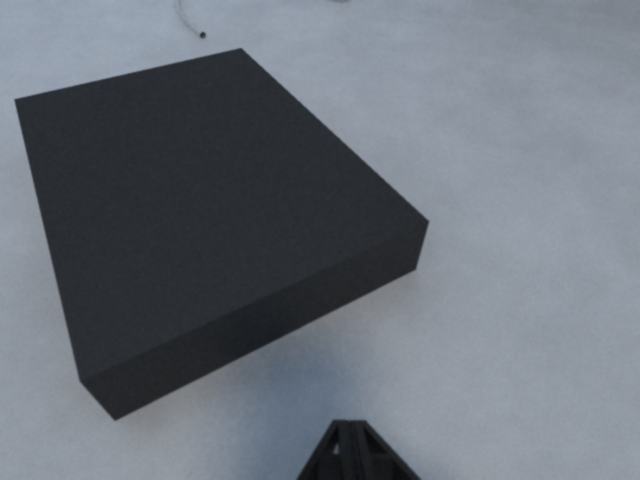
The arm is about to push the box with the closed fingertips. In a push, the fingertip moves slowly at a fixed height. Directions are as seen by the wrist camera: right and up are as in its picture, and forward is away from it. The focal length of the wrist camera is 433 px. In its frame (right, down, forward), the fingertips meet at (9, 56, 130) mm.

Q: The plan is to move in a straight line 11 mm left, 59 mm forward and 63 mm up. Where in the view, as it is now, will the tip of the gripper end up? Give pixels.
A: (314, 224)

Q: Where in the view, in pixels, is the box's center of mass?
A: (197, 177)

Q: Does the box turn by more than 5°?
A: Yes.

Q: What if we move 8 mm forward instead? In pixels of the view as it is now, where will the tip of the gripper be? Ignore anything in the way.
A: (347, 417)

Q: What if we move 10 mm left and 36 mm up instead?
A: (314, 306)

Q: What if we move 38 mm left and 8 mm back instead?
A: (217, 440)
